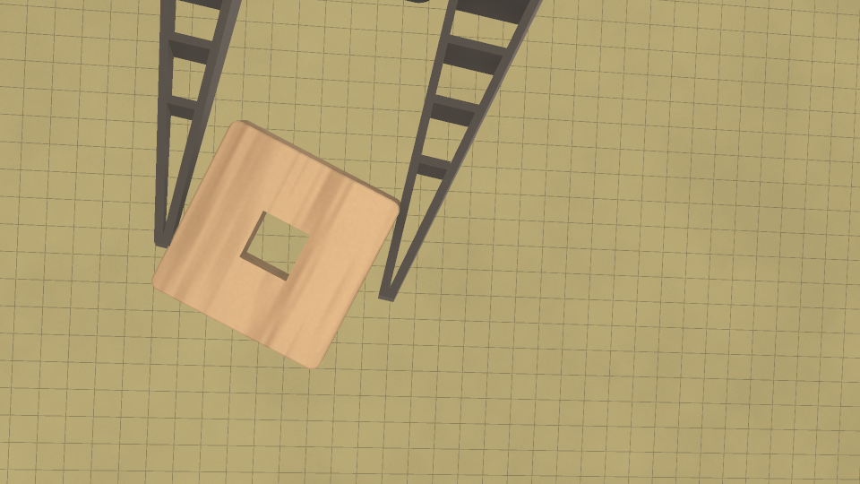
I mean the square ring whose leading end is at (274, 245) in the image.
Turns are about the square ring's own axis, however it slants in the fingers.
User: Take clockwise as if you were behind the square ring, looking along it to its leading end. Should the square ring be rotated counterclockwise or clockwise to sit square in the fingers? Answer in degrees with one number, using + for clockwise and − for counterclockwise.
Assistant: +14
